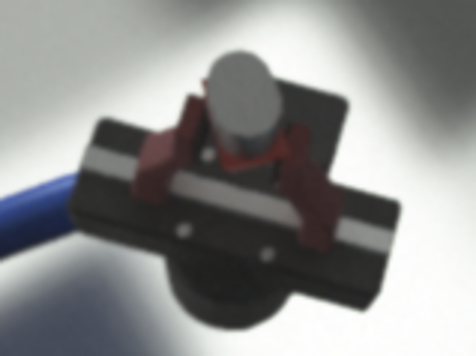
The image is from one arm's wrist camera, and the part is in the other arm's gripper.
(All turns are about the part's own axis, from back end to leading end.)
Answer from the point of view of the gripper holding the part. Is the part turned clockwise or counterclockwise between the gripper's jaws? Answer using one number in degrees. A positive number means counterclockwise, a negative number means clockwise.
-30
